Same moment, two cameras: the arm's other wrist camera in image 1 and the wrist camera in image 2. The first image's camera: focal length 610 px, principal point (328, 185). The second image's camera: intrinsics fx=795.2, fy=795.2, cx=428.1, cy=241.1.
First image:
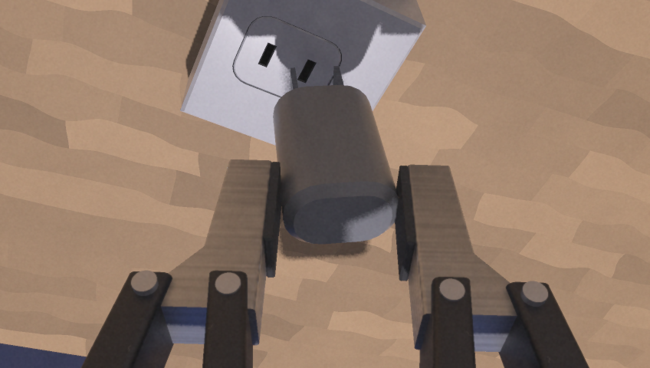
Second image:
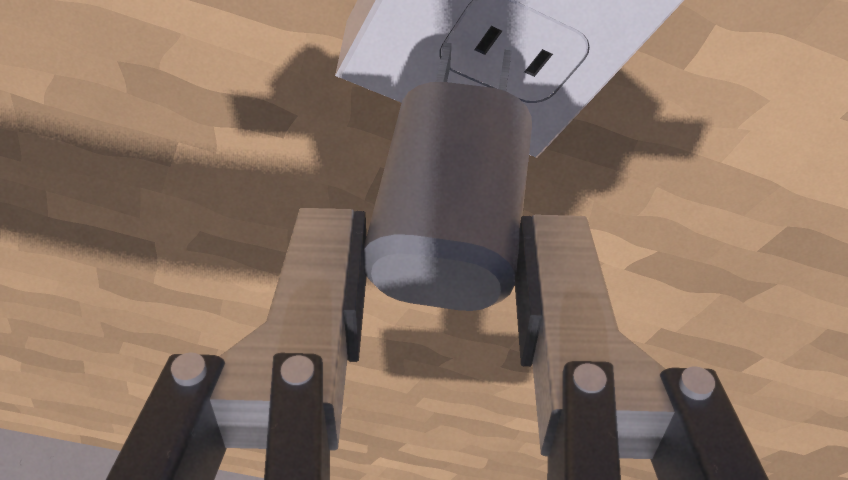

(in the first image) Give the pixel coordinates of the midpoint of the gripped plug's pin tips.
(314, 75)
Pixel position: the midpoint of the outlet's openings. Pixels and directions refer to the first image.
(287, 63)
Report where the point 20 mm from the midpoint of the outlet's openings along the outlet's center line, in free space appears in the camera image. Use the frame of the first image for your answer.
(286, 99)
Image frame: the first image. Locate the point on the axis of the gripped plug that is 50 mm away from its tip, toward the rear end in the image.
(337, 190)
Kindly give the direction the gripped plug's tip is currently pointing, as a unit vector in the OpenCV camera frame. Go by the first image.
[-0.12, -0.67, 0.74]
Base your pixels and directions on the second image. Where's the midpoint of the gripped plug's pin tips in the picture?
(477, 57)
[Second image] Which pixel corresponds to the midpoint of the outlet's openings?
(513, 52)
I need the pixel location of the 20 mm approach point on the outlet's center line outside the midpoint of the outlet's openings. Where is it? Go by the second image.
(512, 117)
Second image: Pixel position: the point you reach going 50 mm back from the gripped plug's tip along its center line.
(443, 238)
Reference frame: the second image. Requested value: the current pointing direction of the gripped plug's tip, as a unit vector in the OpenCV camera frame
[0.15, -0.78, 0.61]
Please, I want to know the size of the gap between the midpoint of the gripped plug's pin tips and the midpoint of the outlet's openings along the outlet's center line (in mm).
4.3 mm
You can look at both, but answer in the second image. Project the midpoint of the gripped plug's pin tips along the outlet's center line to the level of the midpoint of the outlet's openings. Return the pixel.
(478, 43)
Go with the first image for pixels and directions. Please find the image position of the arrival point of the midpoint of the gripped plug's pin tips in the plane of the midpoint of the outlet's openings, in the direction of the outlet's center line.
(313, 68)
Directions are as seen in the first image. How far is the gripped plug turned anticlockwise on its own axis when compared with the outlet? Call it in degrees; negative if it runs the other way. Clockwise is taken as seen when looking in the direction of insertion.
24.9
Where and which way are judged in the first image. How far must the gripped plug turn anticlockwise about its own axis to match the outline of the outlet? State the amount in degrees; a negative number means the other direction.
-24.9
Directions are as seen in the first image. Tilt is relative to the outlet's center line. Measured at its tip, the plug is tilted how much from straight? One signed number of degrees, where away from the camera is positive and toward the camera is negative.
-2.3°
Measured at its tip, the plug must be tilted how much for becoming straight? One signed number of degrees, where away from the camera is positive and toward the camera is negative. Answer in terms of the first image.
+2.3°
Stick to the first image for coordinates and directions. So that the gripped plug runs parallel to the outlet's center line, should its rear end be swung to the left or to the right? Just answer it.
Left
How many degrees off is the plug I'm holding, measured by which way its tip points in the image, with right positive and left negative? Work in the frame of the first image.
-4.5°
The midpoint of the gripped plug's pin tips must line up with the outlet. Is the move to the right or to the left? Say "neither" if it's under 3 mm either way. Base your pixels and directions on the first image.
Left
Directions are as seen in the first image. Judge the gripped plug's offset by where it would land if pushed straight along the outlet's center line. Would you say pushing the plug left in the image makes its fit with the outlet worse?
No
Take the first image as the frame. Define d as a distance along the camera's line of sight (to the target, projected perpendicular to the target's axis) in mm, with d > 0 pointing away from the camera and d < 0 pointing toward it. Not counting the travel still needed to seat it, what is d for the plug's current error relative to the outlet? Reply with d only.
1.7
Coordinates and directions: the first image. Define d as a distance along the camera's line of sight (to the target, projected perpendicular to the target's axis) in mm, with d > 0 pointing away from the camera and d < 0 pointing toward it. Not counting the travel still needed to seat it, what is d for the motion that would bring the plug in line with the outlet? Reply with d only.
-1.7
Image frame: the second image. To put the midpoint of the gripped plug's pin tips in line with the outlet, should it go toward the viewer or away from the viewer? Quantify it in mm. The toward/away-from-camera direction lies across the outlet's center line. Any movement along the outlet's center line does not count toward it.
Away, 2.1 mm
